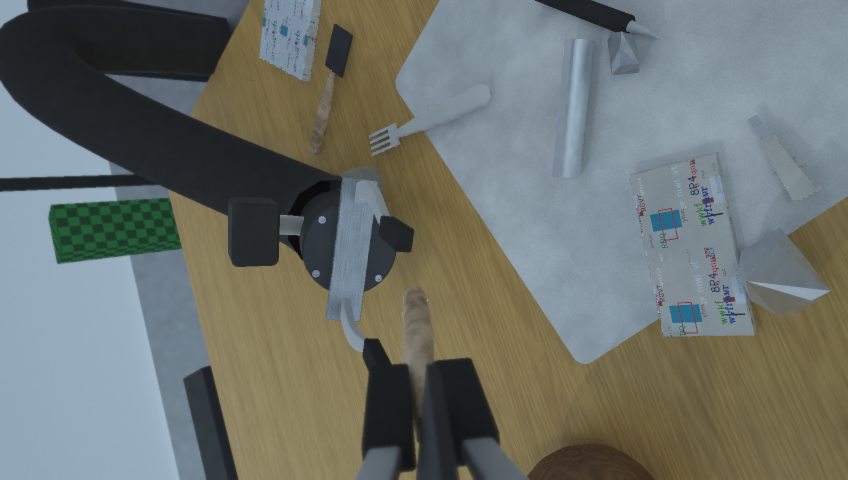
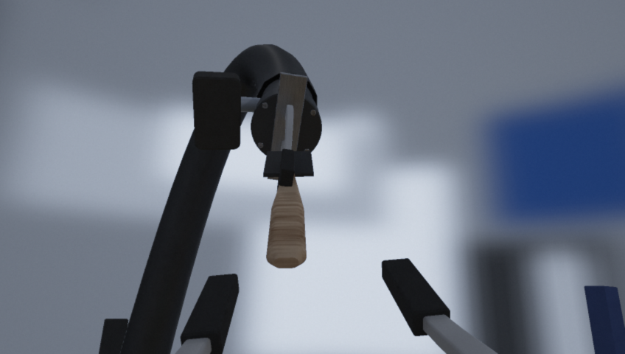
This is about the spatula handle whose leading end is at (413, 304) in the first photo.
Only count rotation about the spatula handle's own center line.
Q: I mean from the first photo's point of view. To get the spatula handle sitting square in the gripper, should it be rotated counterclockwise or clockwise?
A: counterclockwise
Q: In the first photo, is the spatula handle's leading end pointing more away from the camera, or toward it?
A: away
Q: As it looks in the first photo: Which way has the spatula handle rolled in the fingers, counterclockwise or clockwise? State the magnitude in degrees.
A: clockwise, 9°
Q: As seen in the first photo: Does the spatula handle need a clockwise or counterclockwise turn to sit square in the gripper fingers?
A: counterclockwise
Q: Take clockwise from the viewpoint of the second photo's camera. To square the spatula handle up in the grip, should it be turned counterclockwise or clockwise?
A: clockwise
